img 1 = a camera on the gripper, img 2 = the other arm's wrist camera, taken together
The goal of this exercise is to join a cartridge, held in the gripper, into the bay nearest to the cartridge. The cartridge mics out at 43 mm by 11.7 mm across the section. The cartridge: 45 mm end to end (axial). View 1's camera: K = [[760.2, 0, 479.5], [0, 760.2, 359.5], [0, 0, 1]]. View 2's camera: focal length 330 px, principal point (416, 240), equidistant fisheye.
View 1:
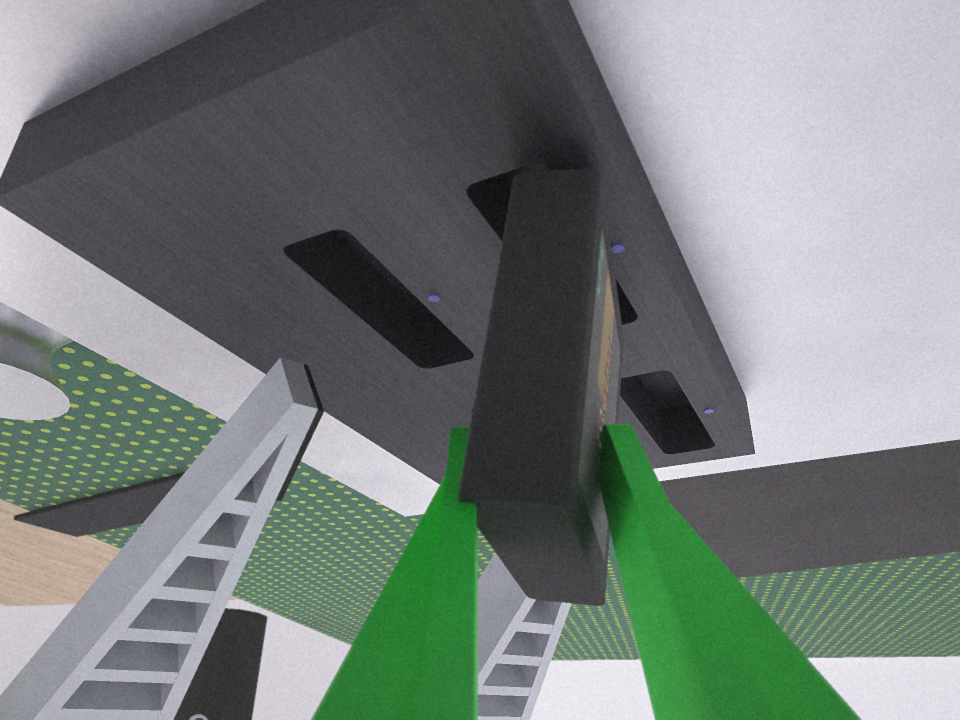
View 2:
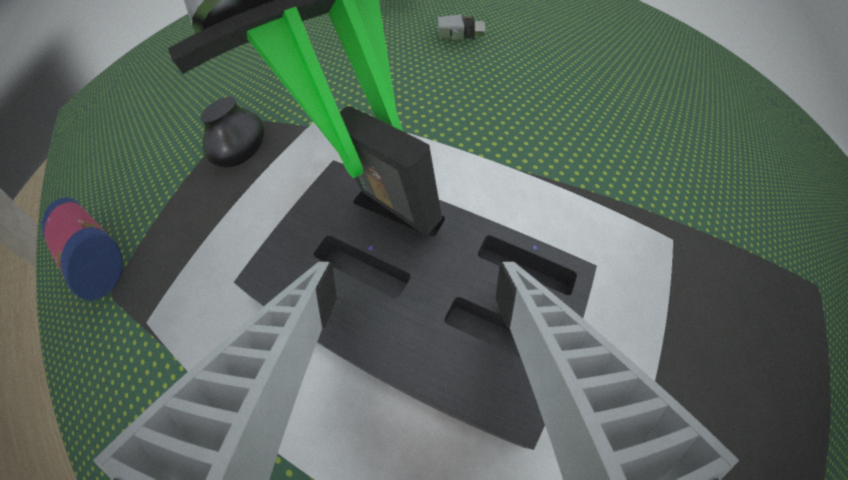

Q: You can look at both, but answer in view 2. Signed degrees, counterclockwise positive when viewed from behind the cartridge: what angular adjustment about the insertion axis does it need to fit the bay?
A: +13.4
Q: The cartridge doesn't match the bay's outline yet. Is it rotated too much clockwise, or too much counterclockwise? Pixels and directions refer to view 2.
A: It's rotated too much clockwise.
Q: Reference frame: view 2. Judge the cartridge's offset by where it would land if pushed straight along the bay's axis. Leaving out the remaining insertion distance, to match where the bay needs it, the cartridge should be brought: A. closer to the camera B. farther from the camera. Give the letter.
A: A
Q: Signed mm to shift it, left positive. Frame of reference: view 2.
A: 1.1 mm
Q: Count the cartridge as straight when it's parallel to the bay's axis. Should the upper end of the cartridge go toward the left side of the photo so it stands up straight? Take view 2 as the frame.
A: No
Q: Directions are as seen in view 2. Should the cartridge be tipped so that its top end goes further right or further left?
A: right
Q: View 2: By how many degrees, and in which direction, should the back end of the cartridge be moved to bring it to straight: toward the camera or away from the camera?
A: 3.1°, away from the camera
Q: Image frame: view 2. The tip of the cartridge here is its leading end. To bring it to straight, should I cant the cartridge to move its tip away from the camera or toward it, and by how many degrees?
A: Tip toward the camera, 3.1°
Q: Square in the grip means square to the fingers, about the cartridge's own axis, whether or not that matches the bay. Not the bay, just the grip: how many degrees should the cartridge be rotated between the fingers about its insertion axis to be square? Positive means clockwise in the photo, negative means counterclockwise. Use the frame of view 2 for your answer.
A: 12.7°
